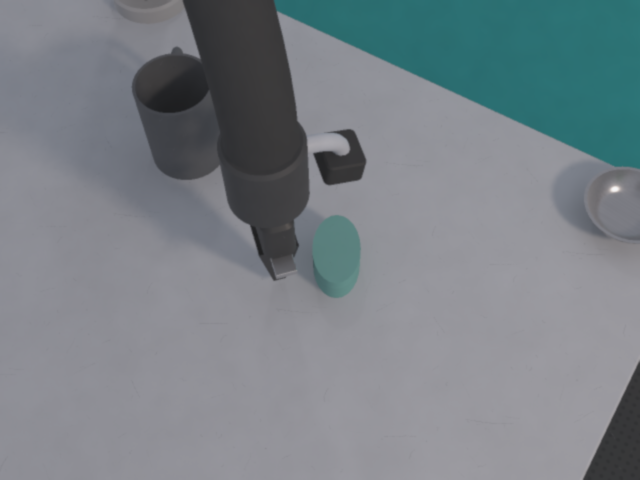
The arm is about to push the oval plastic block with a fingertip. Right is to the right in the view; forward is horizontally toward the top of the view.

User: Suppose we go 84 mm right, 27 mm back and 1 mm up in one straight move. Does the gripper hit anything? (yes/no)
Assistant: yes
